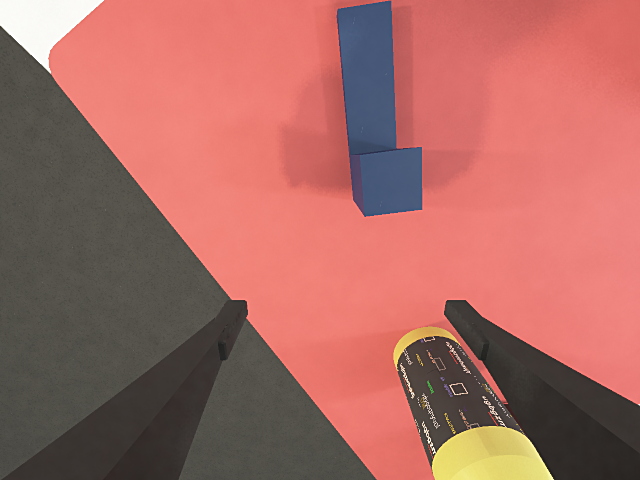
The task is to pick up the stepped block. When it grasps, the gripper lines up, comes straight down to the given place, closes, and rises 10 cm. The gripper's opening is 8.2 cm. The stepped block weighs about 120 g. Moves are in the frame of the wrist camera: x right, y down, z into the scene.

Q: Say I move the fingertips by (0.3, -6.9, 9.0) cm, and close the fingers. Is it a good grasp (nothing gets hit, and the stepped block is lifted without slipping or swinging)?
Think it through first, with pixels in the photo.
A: Open fingertips: (284, 186) and (392, 185)
Their height above the table: 2.9 cm
Way in: a finger hits the stepped block at (407, 197).
Answer: No.

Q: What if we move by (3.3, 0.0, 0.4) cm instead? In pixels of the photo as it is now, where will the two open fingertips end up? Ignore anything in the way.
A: (326, 305) and (516, 304)

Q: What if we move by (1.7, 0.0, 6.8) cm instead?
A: (300, 281) and (421, 281)

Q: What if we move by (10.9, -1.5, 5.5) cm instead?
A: (444, 261) and (576, 261)

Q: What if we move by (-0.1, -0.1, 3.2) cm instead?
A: (262, 290) and (414, 290)
